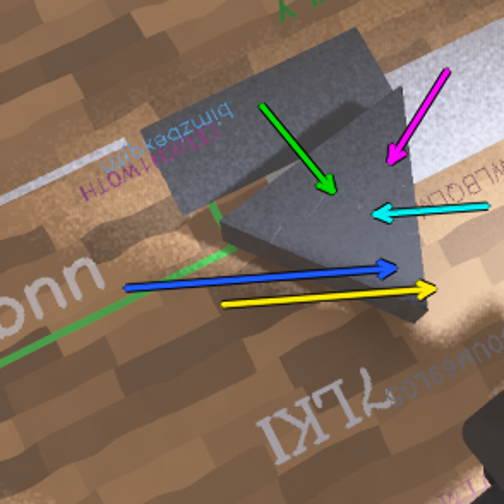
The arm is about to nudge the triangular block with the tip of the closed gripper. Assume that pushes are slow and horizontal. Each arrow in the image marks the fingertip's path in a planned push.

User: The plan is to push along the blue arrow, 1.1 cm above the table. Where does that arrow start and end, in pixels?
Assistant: From (126, 288) to (393, 268)

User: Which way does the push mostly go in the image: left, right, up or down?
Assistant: right

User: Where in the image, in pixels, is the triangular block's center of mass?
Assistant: (346, 214)

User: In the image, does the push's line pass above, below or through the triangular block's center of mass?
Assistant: Below it

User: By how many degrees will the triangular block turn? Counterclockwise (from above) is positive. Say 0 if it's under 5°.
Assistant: 16
